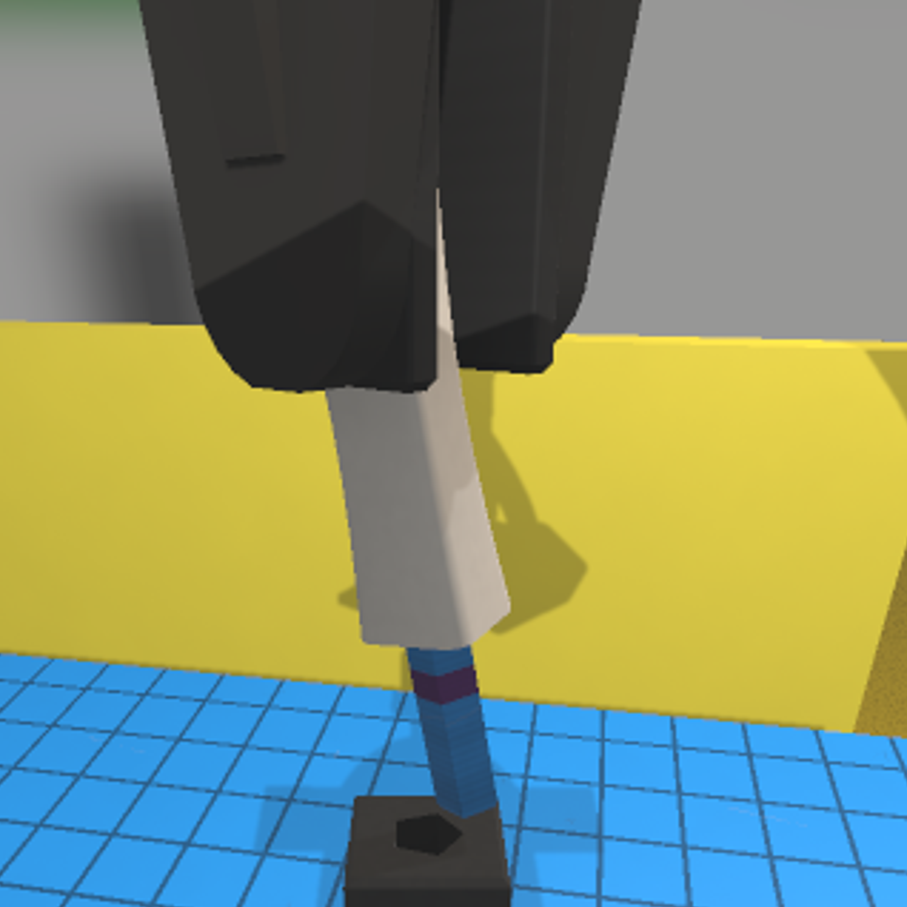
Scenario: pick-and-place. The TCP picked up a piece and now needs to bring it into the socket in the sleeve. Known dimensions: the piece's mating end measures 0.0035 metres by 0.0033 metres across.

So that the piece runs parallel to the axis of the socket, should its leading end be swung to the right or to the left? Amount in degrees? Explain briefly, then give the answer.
Leading end at (469, 801)
20 mm back along its center line: (404, 450)
If it were straight, that would be at (479, 444)
The difference has a component of 74.2 px to the left
At about 20.89 px/mm, that's 74.2 / 20.89 = 3.6 mm
Its rear end leans asin(3.6 / 20) = 10° that way, so its leading end points to the right
Final answer: Left, 10°
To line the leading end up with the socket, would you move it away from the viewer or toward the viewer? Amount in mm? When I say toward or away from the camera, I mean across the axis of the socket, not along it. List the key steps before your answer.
Leading end at (469, 801), socket at (426, 833)
Gap along the axis ≈ 2.2 mm
Pushed straight in, it lands at (468, 834)
Its miss has a component of 0.2 px toward the viewer
Scale that way ≈ 10.29 px/mm
Offset = 0.2 / 10.29 = 0.0 mm
Final answer: 0.0 mm
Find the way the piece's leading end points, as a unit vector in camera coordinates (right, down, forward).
[0.18, 0.91, 0.37]
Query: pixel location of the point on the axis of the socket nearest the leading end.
(426, 800)
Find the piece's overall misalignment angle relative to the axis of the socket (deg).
10°
